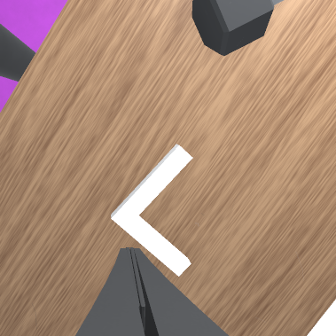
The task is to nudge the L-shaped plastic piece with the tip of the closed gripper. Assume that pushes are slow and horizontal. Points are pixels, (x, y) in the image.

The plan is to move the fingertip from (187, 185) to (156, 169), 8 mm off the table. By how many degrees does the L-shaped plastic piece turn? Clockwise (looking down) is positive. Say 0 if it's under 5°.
-19
